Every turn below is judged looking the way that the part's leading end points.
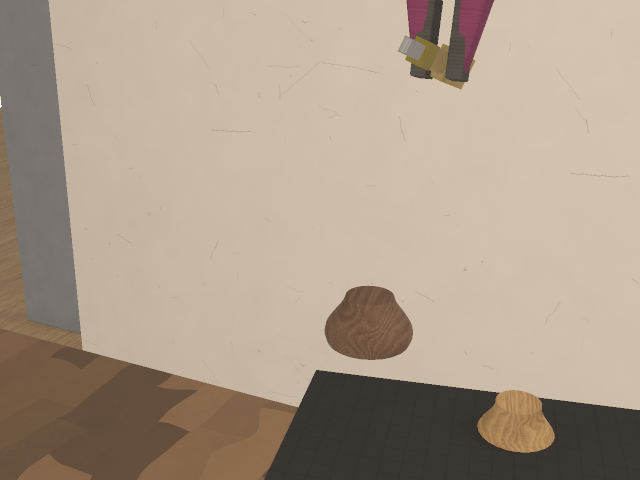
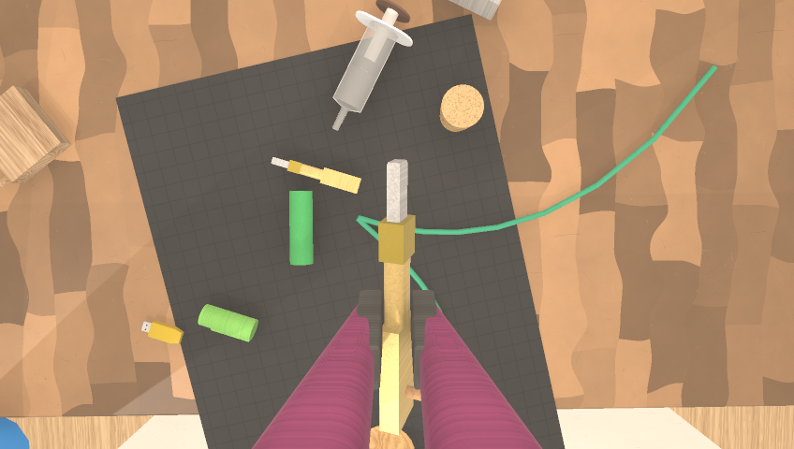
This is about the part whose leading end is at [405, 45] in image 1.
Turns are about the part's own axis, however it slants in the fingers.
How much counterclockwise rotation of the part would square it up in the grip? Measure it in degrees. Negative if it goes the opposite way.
-19.8
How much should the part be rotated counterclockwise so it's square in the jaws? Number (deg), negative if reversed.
-19.8
